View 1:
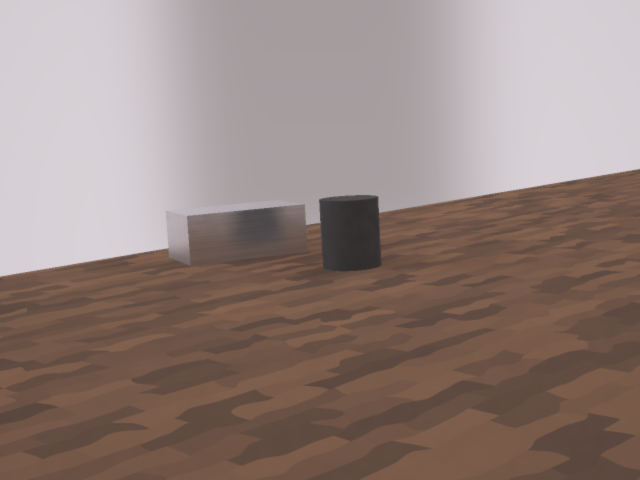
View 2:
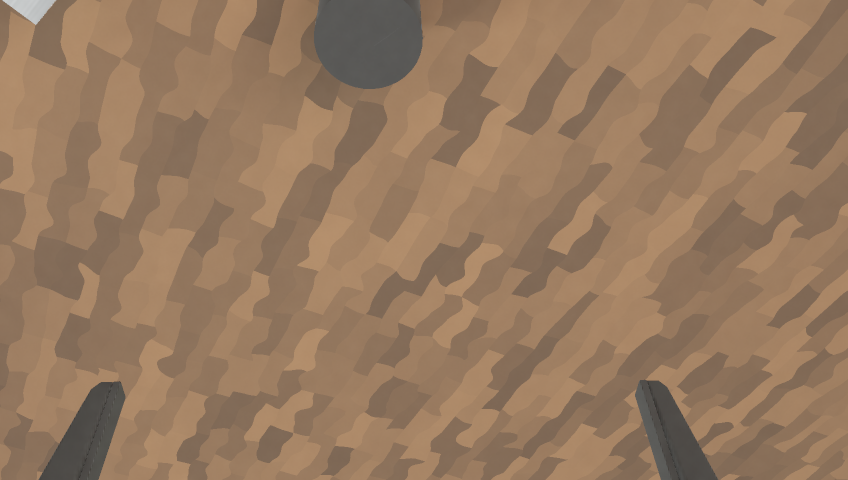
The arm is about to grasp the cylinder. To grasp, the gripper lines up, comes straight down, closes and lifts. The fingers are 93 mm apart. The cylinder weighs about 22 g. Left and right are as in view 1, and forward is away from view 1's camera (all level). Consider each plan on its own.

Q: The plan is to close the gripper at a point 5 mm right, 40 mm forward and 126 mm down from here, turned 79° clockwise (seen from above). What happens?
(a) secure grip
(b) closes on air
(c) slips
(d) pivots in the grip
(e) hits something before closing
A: a

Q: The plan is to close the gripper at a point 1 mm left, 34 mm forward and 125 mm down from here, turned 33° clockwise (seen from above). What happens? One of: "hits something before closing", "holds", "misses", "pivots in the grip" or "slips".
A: hits something before closing

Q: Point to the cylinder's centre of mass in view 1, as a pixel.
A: (350, 232)

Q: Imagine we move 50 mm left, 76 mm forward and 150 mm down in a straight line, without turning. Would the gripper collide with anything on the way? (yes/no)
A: yes

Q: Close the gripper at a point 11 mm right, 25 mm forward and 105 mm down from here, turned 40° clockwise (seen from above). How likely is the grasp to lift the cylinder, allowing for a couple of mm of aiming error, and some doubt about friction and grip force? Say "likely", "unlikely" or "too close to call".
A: unlikely

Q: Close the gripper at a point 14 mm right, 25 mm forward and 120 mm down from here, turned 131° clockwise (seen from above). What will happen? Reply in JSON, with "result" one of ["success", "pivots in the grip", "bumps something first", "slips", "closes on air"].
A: {"result": "success"}

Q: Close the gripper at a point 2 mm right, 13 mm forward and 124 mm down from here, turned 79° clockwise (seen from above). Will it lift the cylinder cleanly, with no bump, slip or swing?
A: Yes

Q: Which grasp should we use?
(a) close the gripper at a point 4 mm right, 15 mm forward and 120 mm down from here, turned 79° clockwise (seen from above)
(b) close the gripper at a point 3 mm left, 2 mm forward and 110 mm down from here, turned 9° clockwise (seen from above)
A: (a)

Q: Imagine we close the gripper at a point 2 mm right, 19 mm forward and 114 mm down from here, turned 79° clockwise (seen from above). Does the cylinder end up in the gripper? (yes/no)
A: yes

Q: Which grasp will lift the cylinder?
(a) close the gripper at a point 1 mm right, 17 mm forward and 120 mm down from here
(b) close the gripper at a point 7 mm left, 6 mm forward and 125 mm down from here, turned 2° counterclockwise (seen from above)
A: (a)

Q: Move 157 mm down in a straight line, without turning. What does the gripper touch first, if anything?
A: The table
